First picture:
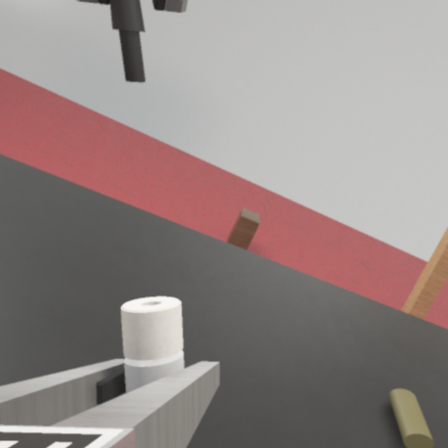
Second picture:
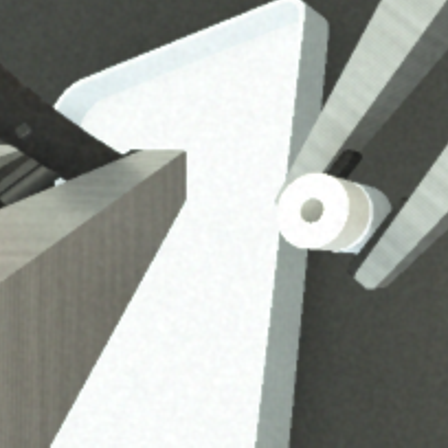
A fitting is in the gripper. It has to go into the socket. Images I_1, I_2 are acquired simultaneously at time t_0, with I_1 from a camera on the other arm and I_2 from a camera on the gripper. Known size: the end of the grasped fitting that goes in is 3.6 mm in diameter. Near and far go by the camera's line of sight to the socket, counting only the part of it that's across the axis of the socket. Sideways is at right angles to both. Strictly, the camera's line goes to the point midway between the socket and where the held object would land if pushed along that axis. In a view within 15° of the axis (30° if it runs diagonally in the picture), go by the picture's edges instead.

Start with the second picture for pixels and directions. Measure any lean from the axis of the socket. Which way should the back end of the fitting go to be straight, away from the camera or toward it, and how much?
Away from the camera, 4 degrees.
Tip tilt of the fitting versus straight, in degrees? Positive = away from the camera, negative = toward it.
+4°
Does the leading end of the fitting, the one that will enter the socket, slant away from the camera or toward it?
away
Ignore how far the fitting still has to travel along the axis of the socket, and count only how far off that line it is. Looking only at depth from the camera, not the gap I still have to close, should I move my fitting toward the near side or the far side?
Toward the far side.
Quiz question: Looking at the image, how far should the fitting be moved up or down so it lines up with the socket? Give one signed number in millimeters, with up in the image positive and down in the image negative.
+3.2 mm
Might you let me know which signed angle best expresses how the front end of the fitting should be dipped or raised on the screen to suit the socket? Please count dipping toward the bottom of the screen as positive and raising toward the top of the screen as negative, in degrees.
-11°
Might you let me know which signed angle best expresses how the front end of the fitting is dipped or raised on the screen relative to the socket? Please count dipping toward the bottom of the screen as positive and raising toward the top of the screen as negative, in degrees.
+11°
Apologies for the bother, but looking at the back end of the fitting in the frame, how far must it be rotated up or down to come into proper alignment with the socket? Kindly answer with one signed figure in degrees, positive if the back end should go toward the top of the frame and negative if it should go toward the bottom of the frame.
-11°
